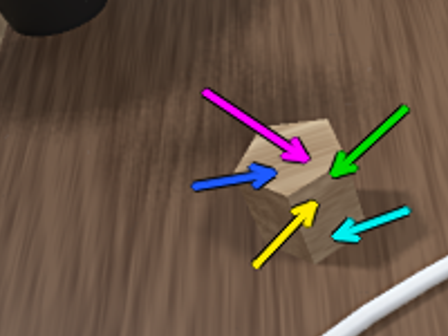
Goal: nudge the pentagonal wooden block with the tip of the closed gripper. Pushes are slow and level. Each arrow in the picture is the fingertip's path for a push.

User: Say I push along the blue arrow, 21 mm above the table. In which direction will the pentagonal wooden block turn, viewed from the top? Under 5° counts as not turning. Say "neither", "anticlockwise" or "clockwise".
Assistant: clockwise
